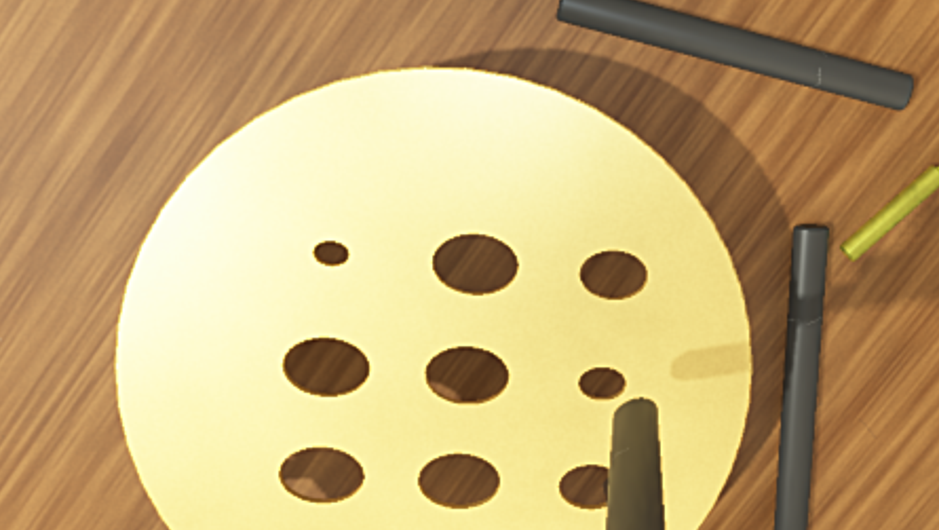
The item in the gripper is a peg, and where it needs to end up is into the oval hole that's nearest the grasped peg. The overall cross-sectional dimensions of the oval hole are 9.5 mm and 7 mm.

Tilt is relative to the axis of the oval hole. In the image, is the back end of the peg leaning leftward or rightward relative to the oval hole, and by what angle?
Leftward, 7°

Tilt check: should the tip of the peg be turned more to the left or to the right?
left

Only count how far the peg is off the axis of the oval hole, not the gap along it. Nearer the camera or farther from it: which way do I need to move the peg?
Farther from it.

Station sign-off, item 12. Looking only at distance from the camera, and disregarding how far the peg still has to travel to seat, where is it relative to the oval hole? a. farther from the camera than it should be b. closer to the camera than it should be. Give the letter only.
b

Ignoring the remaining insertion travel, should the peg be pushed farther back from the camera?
Yes.

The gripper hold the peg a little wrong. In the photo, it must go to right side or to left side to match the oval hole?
Left side

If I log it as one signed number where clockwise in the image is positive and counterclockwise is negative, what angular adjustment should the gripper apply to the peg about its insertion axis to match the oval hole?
31°

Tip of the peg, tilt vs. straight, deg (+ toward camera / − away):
-3°

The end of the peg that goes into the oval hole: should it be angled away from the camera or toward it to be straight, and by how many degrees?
Toward the camera, 3°

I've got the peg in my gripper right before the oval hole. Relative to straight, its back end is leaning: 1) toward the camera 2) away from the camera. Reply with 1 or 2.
1
